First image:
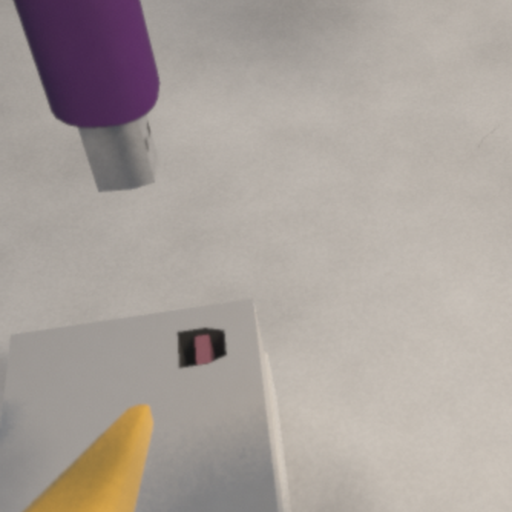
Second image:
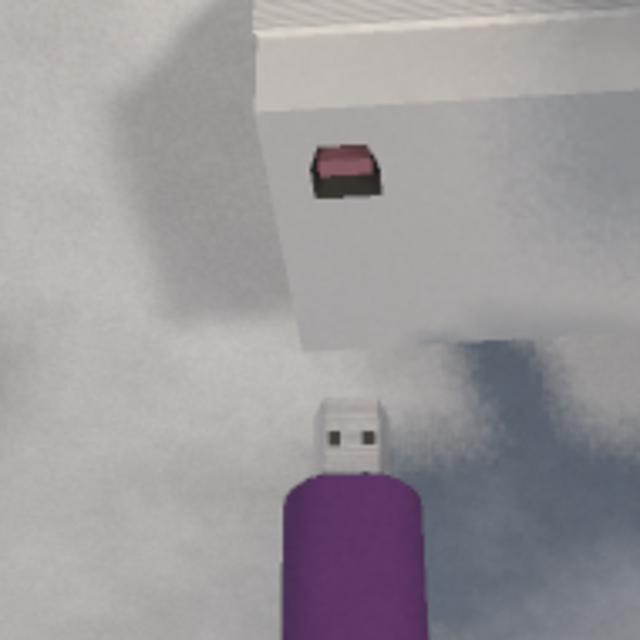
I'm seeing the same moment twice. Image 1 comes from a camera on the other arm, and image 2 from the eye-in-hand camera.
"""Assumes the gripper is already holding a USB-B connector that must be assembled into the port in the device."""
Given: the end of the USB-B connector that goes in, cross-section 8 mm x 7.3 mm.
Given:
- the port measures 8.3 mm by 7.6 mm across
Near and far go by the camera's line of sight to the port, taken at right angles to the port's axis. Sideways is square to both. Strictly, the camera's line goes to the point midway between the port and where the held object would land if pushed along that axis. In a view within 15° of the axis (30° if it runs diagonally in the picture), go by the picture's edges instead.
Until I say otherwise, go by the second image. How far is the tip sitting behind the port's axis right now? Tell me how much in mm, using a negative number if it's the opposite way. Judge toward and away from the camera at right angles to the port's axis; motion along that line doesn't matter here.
3.3
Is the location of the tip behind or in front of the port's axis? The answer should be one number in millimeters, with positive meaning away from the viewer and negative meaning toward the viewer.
3.3
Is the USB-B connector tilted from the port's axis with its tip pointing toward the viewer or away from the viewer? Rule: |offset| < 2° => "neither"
neither
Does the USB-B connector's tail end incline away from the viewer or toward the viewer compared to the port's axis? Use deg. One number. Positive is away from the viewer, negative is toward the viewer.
0.0
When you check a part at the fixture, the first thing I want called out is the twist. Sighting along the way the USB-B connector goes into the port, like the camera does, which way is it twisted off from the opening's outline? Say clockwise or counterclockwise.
clockwise
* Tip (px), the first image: [129, 173]
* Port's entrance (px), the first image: [201, 346]
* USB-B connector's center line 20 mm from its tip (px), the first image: [91, 41]
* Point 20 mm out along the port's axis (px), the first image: [176, 253]
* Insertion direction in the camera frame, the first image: [-0.02, 0.69, 0.72]
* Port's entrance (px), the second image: [345, 172]
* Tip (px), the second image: [351, 418]
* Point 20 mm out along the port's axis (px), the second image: [347, 293]
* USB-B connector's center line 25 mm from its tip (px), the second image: [354, 616]
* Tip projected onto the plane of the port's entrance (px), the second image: [347, 194]
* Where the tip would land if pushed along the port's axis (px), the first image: [181, 349]
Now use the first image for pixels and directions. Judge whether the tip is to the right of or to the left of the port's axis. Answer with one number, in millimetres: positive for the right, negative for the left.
-3.3
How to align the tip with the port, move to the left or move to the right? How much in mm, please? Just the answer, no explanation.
Right, 3.3 mm
